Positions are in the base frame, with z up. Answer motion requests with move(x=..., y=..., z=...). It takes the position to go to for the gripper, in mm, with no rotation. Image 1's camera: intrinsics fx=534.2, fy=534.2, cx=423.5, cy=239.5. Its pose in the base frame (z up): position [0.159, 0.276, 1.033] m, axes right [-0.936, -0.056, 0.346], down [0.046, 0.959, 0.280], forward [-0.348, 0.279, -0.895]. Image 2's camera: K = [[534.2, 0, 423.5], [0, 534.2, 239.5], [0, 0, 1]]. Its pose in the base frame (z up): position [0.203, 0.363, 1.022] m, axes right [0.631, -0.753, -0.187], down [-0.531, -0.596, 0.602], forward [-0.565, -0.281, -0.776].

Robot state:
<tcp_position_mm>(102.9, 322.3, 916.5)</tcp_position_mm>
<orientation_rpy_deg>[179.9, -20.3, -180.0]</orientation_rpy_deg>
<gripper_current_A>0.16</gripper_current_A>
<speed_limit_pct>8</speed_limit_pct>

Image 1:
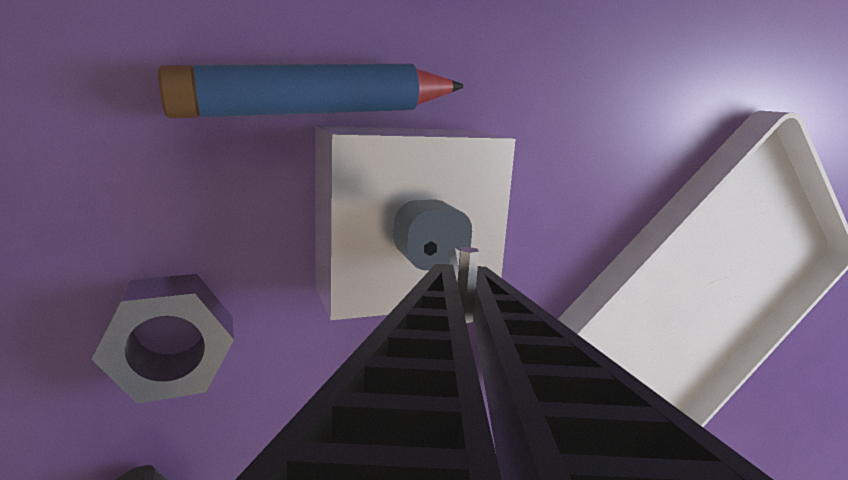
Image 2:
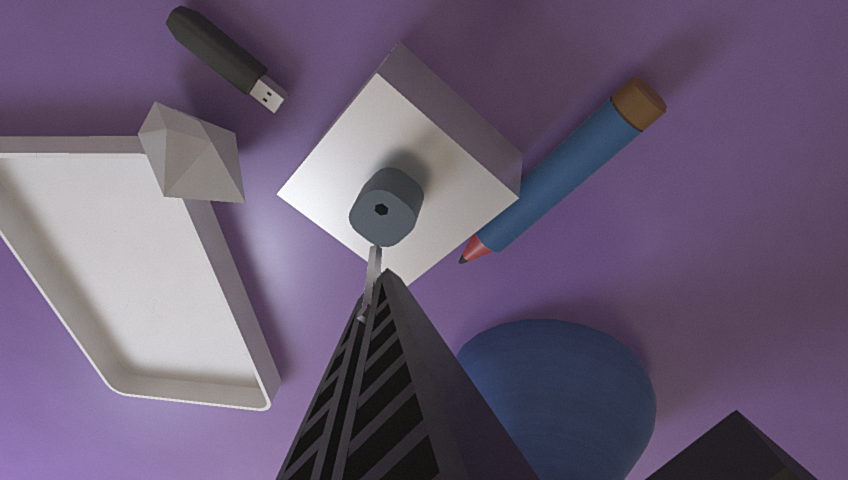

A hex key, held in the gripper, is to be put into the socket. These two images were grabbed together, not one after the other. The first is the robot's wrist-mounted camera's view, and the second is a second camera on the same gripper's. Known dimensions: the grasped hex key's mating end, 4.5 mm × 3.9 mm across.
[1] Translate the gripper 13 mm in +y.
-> move(x=102.9, y=335.3, z=916.5)
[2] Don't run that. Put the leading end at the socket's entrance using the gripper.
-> move(x=103.1, y=326.1, z=897.6)
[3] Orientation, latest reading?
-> [179.9, -20.3, -180.0]
